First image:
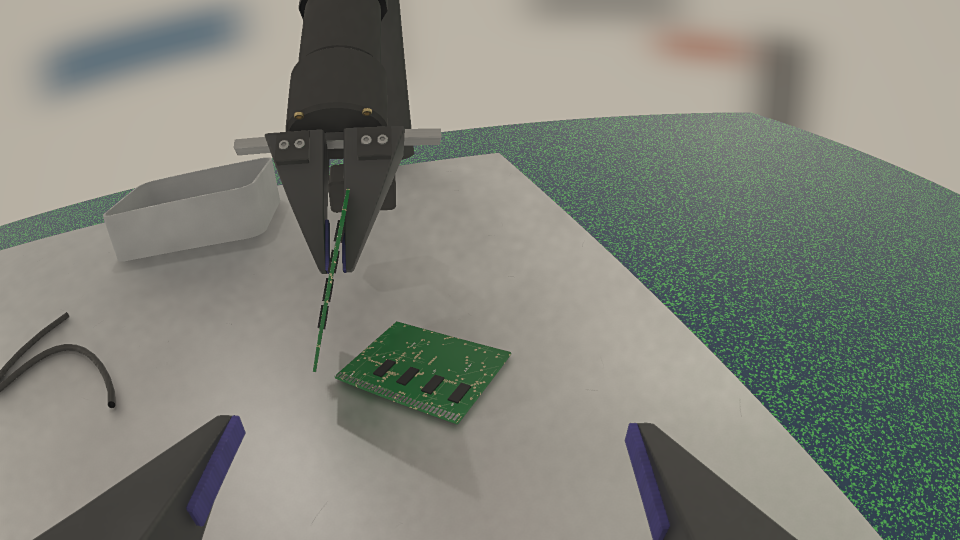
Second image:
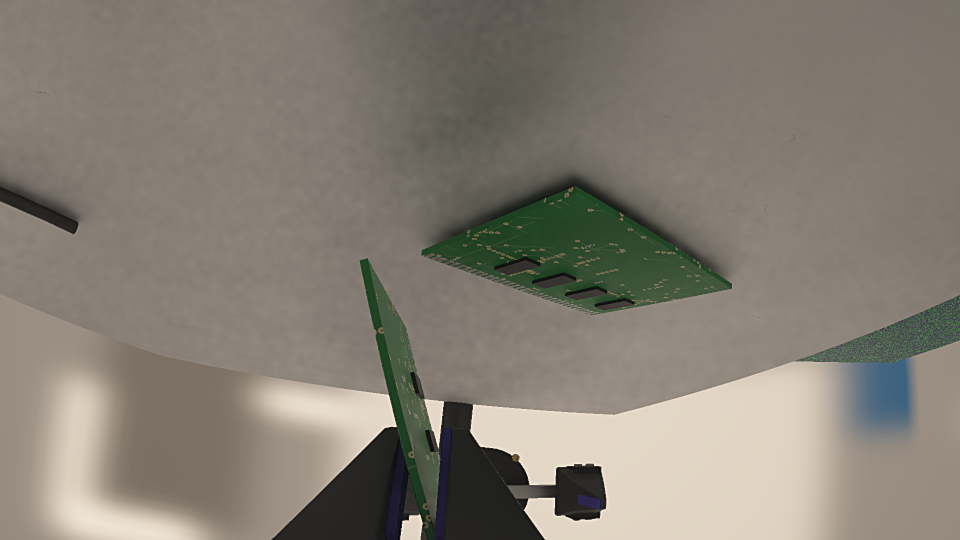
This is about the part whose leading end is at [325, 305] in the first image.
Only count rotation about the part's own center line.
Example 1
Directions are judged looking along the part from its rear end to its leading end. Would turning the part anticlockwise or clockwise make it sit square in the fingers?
clockwise

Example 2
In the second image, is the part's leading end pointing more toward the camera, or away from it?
away

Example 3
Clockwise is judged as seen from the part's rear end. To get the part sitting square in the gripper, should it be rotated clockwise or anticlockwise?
clockwise
